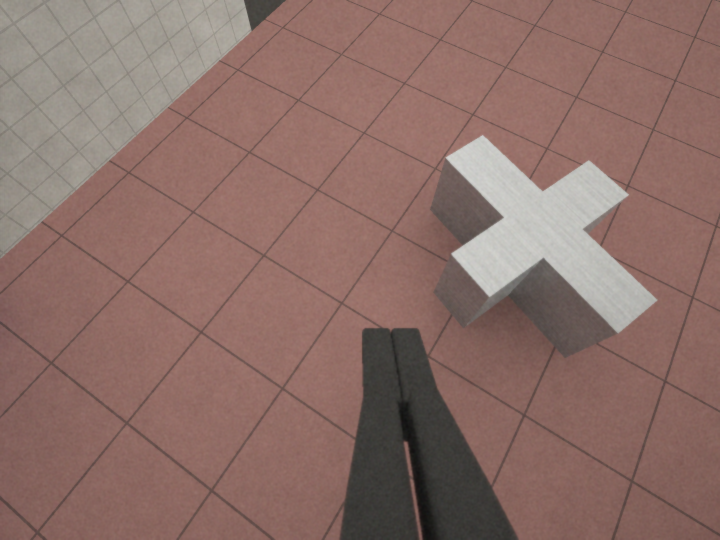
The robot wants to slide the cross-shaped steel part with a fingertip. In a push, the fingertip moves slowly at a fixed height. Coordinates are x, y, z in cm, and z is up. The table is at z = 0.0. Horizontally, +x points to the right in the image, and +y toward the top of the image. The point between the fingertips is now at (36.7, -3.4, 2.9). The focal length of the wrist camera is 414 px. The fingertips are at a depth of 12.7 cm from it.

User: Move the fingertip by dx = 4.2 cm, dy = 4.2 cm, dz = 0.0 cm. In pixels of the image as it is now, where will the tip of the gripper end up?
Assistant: (506, 225)

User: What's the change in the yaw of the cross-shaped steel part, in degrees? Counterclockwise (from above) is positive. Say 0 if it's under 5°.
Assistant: -14

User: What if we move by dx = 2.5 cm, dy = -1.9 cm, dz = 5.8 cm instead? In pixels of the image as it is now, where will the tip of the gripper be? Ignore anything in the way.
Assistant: (573, 378)

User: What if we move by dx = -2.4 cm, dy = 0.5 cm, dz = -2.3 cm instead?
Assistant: (318, 347)
